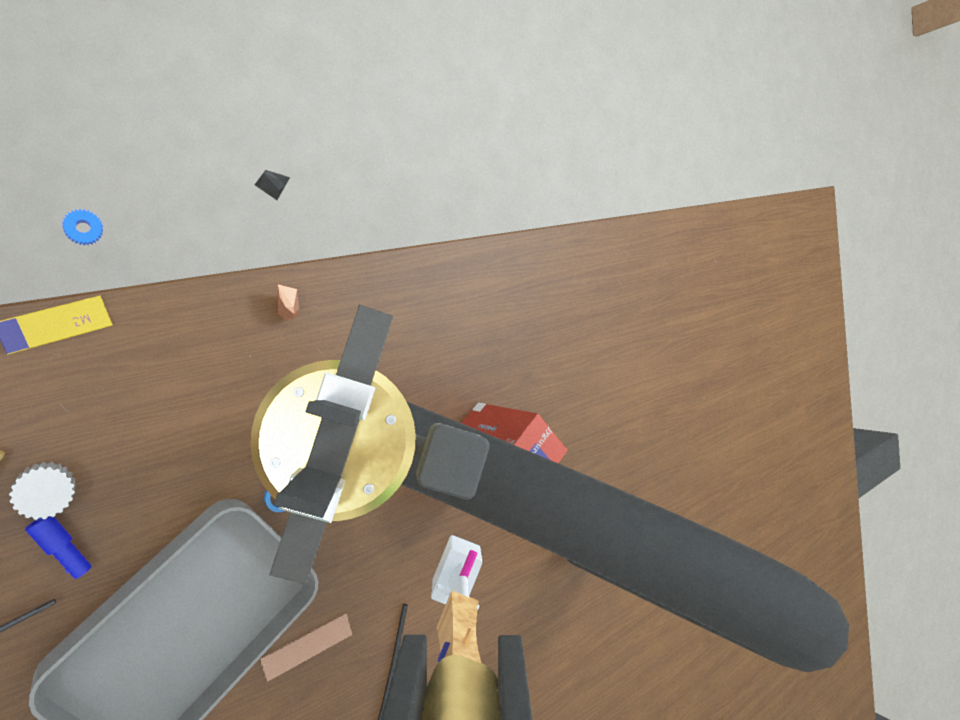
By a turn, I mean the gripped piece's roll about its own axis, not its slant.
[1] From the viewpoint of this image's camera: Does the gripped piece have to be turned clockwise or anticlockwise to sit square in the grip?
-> Anticlockwise

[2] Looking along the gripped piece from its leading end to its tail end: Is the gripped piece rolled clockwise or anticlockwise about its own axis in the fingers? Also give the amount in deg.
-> Anticlockwise, 22.0°

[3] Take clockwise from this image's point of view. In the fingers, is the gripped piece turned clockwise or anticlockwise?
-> Clockwise

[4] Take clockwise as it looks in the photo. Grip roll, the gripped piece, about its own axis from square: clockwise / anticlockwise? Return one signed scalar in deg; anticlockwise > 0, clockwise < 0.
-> -22.0
